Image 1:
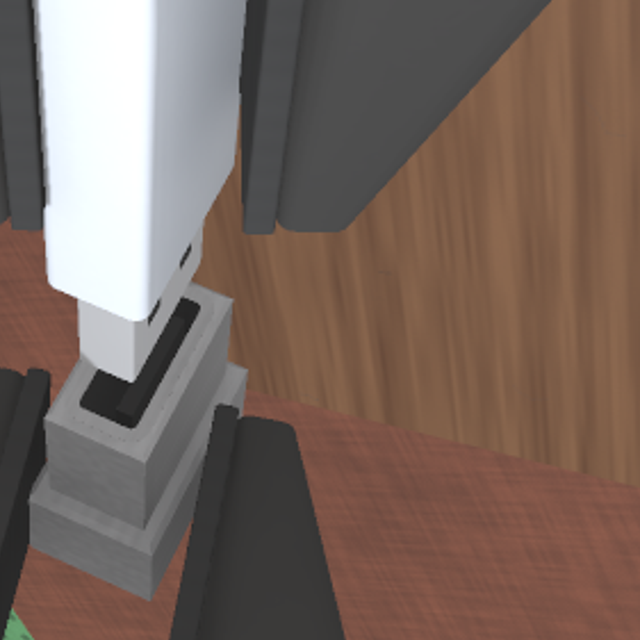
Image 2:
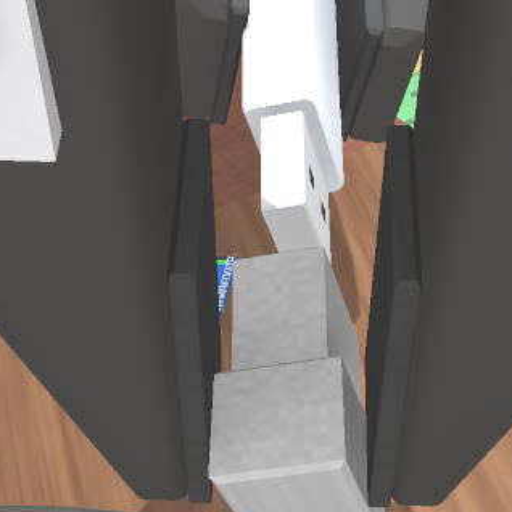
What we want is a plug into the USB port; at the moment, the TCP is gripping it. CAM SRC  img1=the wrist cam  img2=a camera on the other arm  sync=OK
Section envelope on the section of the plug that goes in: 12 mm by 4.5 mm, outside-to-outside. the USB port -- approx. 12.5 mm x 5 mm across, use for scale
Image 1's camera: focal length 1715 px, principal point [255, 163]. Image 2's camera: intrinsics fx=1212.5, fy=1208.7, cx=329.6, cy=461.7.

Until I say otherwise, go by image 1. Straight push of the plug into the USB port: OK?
Yes. It's lined up and straight, so slide it straight in.
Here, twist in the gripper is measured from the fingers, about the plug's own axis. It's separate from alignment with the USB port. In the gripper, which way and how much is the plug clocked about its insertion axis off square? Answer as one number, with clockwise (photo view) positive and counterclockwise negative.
25°
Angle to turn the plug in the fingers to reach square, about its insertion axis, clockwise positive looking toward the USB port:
-25°
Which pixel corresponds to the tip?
[141, 310]
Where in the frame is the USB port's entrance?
[141, 354]
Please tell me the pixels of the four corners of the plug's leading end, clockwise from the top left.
[149, 239], [202, 260], [133, 385], [78, 361]
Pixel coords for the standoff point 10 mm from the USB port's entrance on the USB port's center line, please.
[142, 288]
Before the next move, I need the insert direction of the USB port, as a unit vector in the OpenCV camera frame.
[-0.06, 0.58, 0.81]
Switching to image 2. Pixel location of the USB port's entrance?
[298, 299]
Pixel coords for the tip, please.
[297, 243]
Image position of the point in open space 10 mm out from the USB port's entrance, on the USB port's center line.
[297, 218]
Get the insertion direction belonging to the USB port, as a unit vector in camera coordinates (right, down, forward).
[0.03, 0.89, -0.46]
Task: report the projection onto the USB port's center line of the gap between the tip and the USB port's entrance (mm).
7
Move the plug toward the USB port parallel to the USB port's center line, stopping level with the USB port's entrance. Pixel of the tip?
[298, 299]
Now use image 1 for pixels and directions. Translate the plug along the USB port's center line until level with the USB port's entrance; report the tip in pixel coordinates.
[140, 354]
